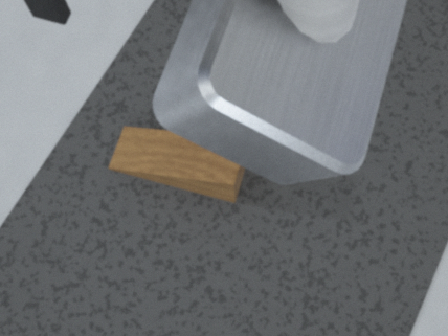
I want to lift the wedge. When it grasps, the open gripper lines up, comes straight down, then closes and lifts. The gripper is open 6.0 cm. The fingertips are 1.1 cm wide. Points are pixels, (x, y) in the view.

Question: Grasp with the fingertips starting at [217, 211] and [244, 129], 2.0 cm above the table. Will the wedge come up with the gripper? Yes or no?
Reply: Yes
